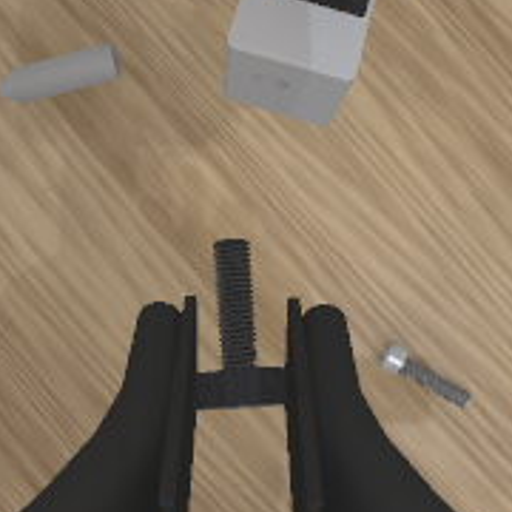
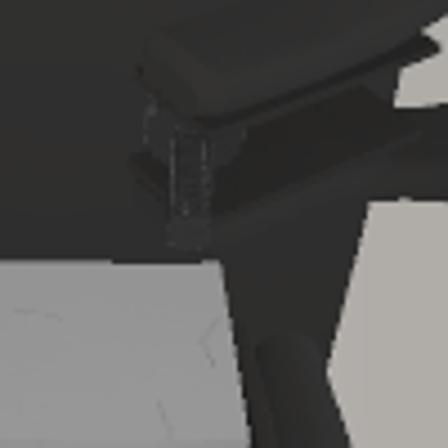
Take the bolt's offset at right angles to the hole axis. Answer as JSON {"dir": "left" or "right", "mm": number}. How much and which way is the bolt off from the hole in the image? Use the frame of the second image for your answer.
{"dir": "right", "mm": 8.3}
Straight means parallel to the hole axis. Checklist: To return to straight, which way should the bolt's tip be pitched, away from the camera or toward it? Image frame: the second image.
The tip should be pitched 19° toward the camera.
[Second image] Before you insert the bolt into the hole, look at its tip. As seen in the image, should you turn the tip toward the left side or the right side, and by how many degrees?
The right side, 7 degrees
